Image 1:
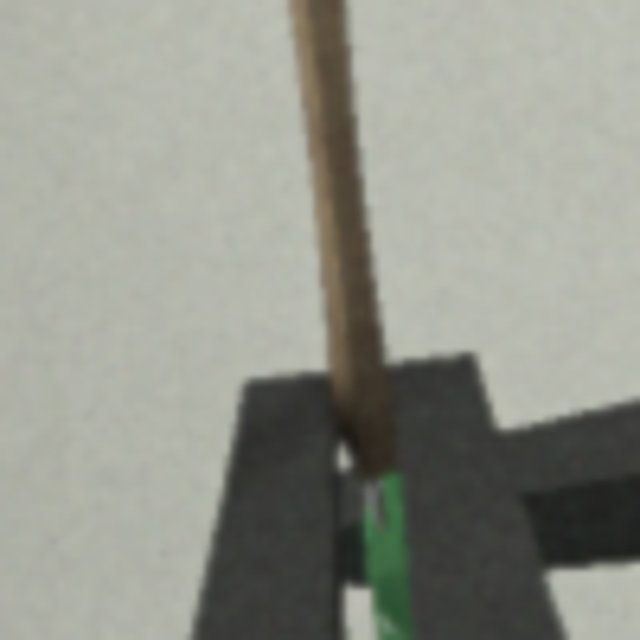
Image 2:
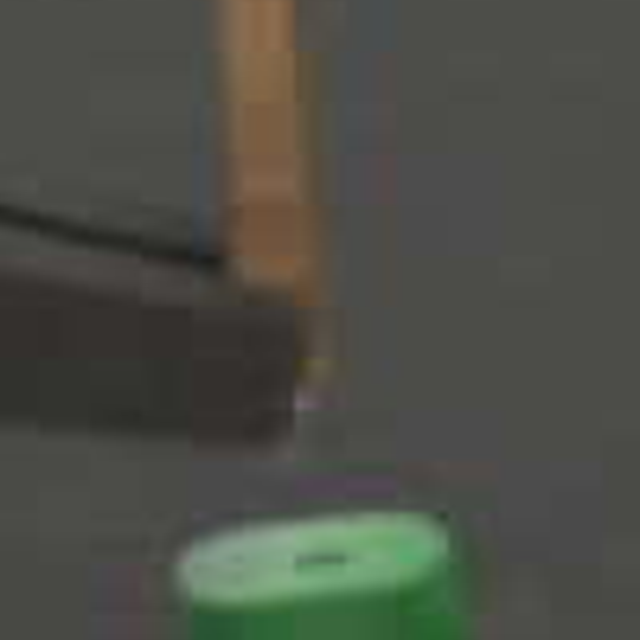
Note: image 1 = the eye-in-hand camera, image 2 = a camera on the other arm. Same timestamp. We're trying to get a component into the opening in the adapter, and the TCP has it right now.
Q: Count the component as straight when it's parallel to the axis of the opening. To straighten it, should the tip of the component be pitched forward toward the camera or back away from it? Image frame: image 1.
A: The tip should be pitched back away from the camera.
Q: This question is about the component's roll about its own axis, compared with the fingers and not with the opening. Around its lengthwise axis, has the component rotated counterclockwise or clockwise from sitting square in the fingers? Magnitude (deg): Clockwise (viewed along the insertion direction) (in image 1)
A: Hard to tell from this view: probably between 10° counterclockwise and 43° counterclockwise. I'd look again from closer, or from another side.
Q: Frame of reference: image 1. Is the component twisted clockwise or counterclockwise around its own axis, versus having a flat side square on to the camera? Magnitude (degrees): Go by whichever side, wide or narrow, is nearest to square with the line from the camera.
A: Can't tell exactly from this view: probably between 3° counterclockwise and 43° counterclockwise. I'd look again from closer, or from another side.
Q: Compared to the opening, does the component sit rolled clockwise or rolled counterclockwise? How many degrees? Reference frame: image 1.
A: Can't tell exactly from this view: probably between 0° and 33° counterclockwise. I'd look again from closer, or from another side.
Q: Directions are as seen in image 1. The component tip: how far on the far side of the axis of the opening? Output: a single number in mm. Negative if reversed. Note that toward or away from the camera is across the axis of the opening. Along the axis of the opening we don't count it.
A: -2.0
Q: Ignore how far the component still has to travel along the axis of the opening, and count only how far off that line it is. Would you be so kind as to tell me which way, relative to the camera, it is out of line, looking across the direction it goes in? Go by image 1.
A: Toward the camera
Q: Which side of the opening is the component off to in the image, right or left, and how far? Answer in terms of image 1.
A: Left, 5.0 mm
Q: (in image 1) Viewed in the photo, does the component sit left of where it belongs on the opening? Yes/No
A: Yes
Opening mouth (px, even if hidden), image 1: [439, 527]
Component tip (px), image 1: [376, 516]
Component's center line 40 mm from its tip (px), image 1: [329, 112]
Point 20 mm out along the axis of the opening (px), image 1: [422, 349]
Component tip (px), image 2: [286, 471]
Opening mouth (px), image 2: [322, 559]
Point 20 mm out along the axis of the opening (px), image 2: [295, 297]
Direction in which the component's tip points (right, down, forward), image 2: [0.05, 0.97, 0.23]
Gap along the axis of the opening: 4.7 mm
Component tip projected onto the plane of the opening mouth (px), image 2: [292, 529]
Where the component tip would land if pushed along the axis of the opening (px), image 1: [381, 555]
